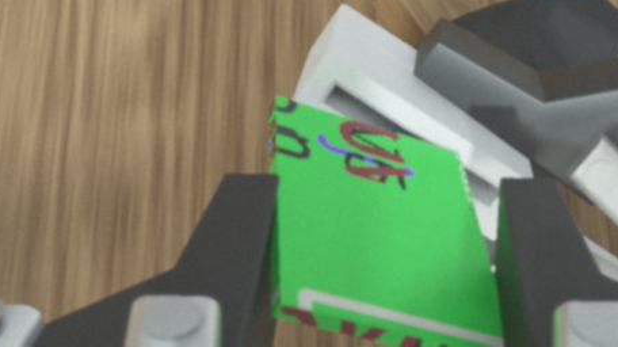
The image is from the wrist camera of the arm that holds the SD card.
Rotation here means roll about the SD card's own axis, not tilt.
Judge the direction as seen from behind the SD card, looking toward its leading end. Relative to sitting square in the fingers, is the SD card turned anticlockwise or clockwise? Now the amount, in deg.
Clockwise, 25 degrees

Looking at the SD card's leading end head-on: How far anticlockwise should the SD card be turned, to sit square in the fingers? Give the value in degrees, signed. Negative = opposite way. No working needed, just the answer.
-25

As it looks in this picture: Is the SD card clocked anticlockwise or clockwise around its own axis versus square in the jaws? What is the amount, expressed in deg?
Clockwise, 25 degrees
